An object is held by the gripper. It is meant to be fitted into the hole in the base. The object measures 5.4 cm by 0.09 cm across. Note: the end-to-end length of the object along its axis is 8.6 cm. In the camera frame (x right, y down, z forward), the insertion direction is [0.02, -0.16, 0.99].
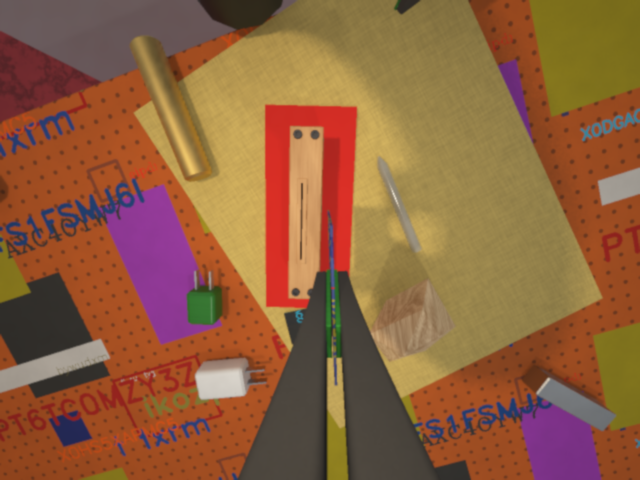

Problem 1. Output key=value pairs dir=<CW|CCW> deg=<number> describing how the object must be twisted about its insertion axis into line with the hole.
dir=CW deg=4
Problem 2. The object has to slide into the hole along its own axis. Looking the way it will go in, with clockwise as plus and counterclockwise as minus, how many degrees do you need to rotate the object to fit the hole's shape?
+4°
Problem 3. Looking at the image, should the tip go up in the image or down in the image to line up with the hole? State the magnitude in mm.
up, 17.0 mm
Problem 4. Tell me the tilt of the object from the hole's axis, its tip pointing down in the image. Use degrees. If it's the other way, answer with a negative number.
0
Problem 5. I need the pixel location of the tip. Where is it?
[329, 253]
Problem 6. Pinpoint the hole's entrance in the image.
[301, 222]
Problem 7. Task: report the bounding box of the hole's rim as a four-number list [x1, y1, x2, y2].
[299, 184, 303, 258]
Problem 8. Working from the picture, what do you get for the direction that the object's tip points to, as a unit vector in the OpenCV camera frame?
[0.02, -0.16, 0.99]
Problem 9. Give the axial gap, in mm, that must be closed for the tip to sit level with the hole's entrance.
Unclear when looking along the axis: probably 16 to 36 mm. A look from the side would settle it.
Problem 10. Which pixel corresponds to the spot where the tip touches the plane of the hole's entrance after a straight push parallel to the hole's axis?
[329, 246]
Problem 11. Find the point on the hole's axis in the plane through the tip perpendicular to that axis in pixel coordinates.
[298, 226]
